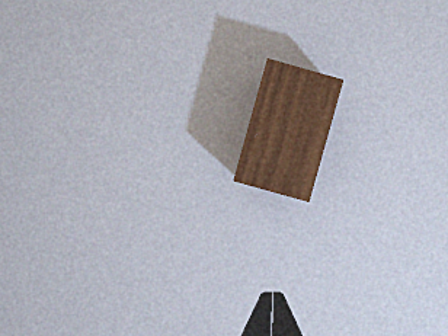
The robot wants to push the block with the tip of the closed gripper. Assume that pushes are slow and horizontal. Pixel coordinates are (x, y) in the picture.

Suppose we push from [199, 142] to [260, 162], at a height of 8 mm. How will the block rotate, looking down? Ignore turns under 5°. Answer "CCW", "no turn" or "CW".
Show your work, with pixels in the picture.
In the picture, it goes mostly right.
The center of mass is at [287, 132].
The push's line passes below the center of mass.
Pushing right, below the center of mass, turns it counterclockwise.
Answer: CCW
